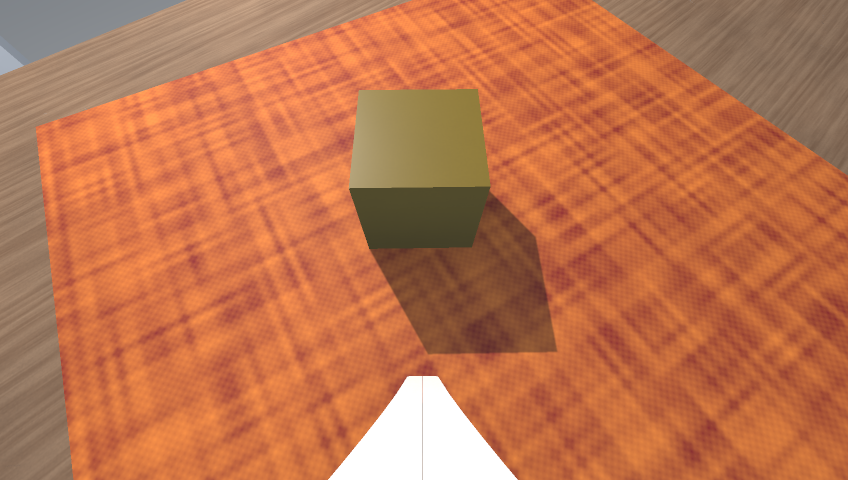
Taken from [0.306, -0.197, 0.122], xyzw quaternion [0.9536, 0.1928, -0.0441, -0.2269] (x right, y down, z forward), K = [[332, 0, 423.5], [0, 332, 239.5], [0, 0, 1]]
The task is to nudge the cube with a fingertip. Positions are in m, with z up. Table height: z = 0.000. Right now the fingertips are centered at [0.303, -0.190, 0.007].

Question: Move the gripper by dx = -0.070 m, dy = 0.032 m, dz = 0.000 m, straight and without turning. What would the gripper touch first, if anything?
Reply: Nothing
